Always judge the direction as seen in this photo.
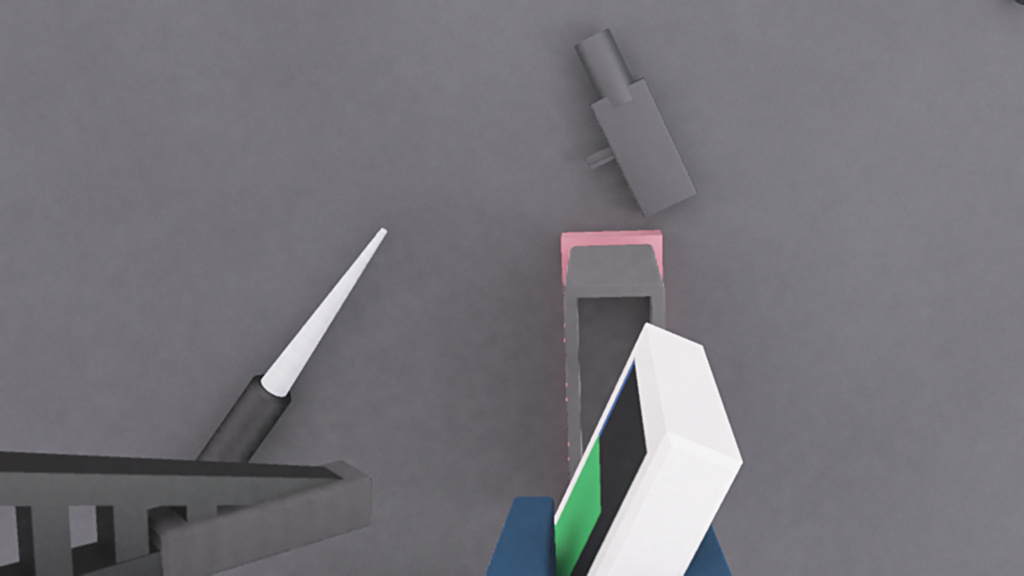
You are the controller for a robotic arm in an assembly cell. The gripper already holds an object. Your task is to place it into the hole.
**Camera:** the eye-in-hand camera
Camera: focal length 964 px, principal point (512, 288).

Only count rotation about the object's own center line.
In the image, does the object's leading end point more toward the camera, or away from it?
away
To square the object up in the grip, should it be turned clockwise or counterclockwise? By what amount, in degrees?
24.8° counterclockwise
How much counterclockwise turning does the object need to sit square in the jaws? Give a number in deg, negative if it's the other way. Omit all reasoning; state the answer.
24.8
